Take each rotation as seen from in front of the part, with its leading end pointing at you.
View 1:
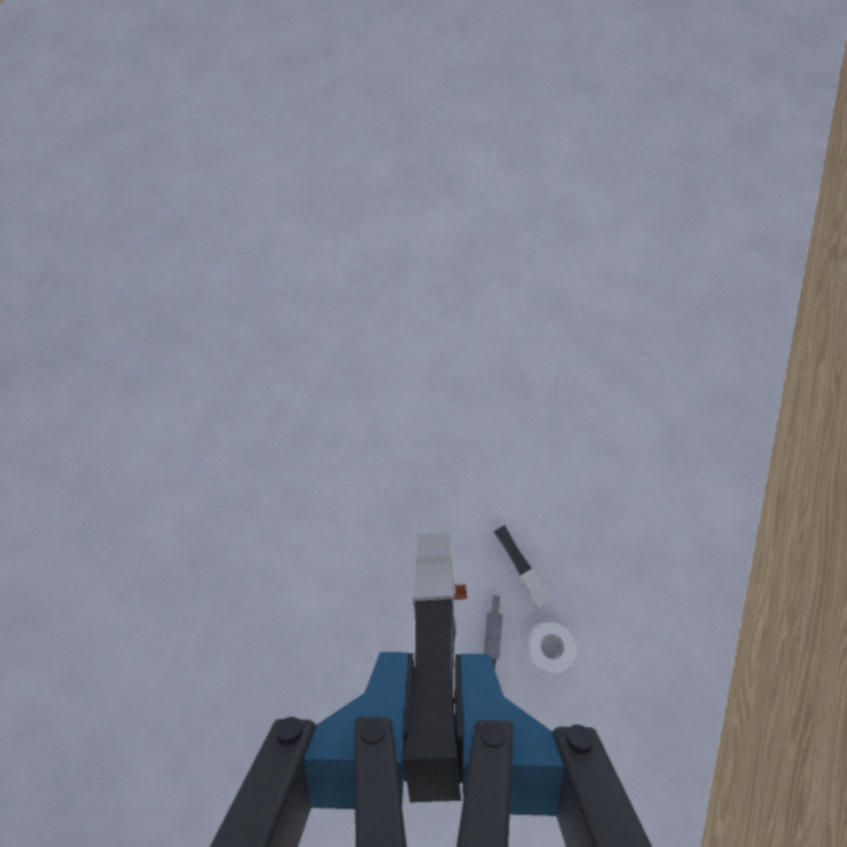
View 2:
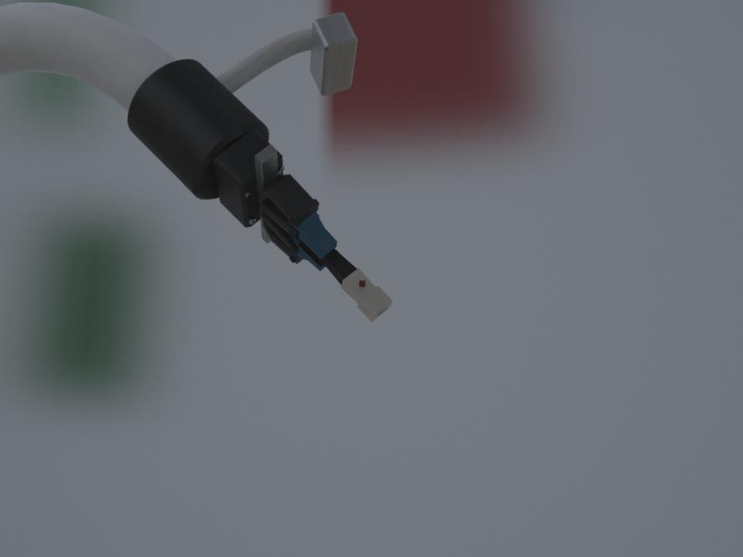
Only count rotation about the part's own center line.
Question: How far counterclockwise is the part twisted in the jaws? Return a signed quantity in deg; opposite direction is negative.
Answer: -5
